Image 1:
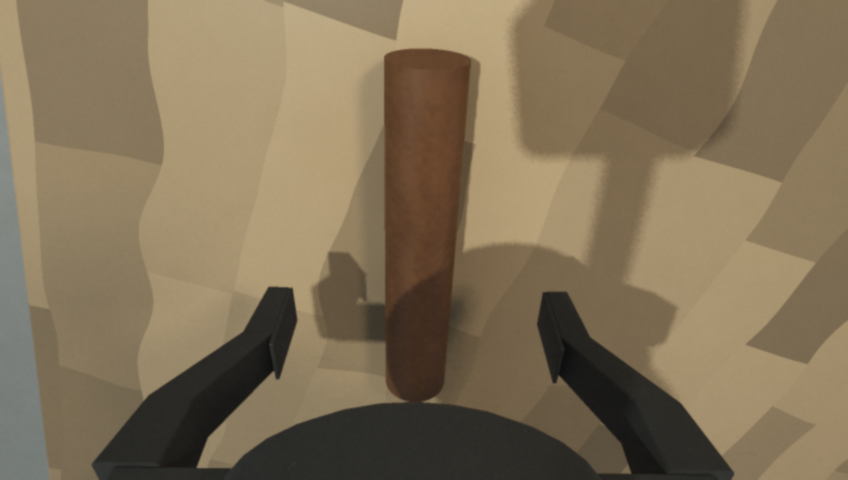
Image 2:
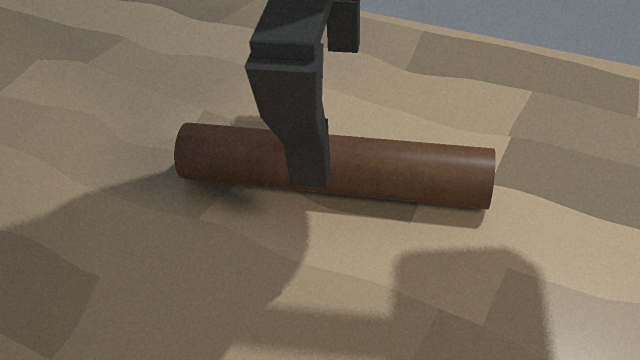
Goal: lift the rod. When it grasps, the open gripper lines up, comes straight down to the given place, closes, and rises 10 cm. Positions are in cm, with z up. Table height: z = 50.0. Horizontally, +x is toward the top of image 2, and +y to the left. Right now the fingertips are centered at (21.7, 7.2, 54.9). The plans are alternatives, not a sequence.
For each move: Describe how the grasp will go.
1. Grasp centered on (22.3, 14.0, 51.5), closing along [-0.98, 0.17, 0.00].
It's held firmly, and lifts cleanly.
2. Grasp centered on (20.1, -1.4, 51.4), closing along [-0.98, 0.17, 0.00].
The fingers miss it, and close on air.
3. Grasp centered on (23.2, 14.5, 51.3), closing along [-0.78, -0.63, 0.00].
It slips out as the fingers close.
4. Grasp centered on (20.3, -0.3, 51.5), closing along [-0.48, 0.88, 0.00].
It slips out as the fingers close.
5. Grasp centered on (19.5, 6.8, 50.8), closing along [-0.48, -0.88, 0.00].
A finger hits the rod on the way in.
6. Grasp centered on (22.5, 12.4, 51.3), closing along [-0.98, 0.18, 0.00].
It's held firmly, and lifts cleanly.
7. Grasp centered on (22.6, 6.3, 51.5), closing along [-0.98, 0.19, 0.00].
It's held firmly, and lifts cleanly.
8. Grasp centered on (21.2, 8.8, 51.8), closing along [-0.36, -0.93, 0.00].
A finger hits the rod on the way in.
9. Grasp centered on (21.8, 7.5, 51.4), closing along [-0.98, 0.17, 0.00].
It's held firmly, and lifts cleanly.
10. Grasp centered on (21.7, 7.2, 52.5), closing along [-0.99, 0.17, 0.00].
It slips out of the fingers as they lift.
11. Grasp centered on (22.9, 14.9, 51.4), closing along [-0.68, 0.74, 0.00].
It slips out as the fingers close.
